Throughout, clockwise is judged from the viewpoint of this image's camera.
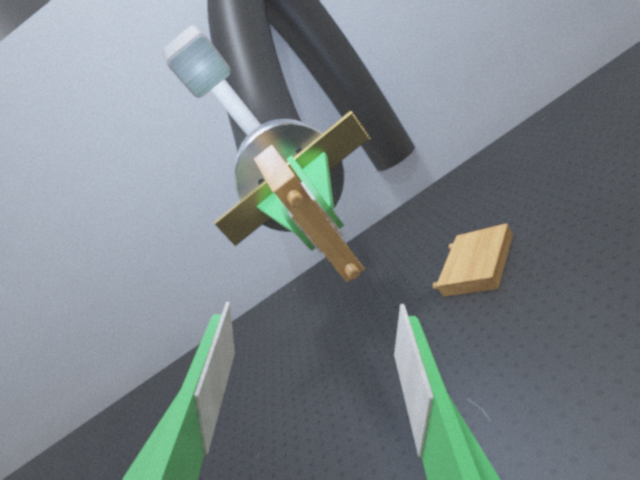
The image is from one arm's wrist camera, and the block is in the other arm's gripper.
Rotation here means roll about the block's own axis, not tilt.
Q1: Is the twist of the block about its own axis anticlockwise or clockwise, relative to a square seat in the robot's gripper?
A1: Clockwise
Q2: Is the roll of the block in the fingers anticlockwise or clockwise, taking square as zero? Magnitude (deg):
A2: Clockwise, 2°
